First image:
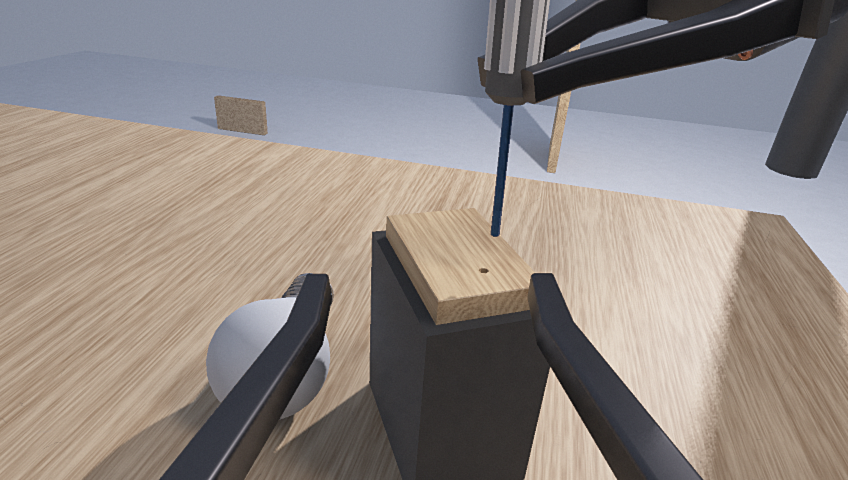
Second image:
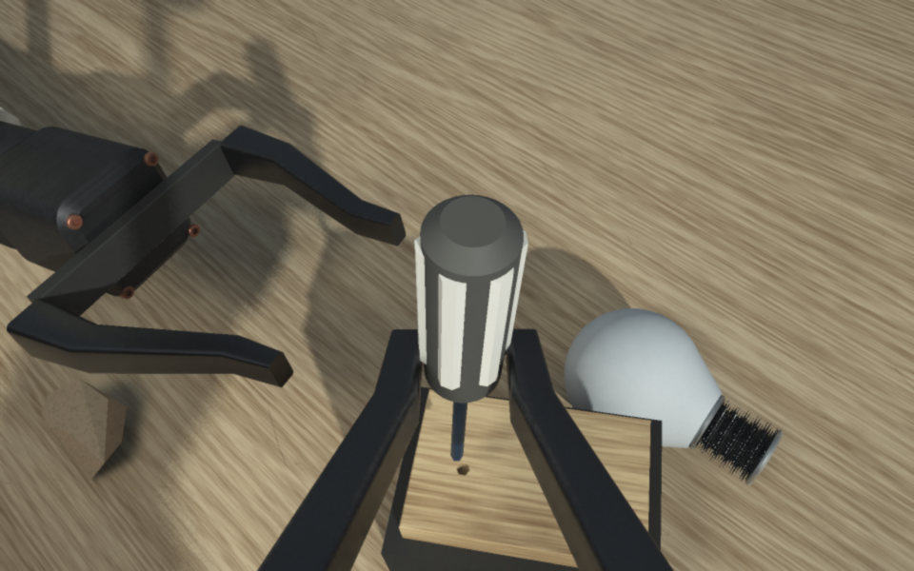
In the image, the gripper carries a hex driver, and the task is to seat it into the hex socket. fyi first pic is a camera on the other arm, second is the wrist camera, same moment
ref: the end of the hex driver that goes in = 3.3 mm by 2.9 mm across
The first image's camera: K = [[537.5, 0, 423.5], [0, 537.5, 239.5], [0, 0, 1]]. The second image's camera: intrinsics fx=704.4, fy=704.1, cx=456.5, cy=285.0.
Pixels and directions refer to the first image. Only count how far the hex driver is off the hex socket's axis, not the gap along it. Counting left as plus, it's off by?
-2 mm
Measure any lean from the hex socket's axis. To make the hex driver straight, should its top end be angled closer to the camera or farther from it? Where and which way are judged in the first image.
It should be angled closer to the camera.
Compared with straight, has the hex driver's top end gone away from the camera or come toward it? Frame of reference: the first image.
Away
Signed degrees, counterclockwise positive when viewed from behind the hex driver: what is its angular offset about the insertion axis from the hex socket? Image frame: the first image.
+10
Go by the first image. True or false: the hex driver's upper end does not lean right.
true
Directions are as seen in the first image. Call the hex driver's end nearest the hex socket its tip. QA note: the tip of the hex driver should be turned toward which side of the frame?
Left
